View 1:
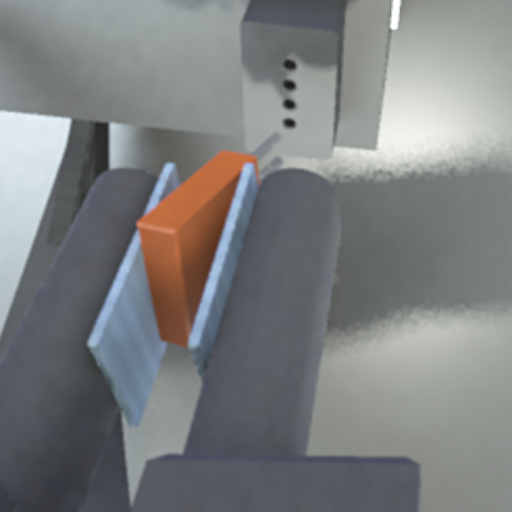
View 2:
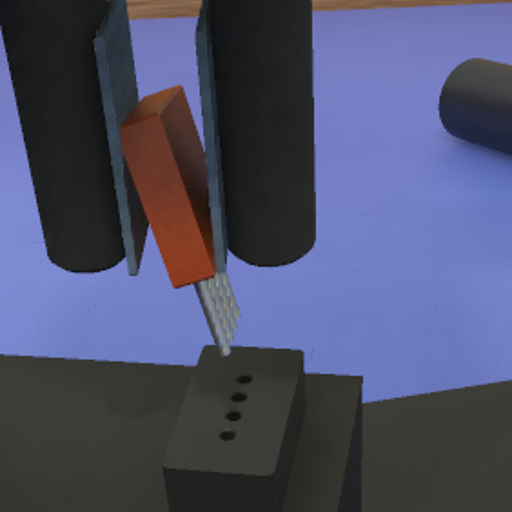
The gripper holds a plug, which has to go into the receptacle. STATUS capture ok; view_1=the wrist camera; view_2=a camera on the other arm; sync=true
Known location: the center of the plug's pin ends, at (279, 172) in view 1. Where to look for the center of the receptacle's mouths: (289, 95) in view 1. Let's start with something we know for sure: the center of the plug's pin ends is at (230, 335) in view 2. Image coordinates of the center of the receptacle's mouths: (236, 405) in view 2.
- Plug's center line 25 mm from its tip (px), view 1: (165, 288)
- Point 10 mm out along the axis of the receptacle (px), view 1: (276, 143)
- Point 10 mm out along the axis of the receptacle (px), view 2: (229, 336)
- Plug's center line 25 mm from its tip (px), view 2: (150, 106)
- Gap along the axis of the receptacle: 12 mm
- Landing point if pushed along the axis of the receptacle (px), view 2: (238, 422)
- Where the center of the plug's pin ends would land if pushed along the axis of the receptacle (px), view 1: (295, 112)
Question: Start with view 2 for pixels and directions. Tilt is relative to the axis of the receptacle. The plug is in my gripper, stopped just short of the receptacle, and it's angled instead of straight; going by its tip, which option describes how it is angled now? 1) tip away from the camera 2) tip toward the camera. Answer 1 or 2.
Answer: 2
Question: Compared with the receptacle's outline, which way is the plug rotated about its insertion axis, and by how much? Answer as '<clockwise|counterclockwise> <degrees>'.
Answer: counterclockwise 8
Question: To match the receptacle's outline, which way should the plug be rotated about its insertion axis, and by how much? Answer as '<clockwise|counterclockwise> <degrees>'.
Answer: clockwise 8
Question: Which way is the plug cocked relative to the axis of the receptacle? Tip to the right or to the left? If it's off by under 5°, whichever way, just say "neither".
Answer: Right
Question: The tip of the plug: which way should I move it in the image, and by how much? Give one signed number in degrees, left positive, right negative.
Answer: 14°
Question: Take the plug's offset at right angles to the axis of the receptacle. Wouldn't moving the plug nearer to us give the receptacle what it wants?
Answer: No
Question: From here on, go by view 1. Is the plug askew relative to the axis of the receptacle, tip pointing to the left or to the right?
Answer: Right
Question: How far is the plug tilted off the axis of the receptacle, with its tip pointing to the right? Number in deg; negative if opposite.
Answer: 19
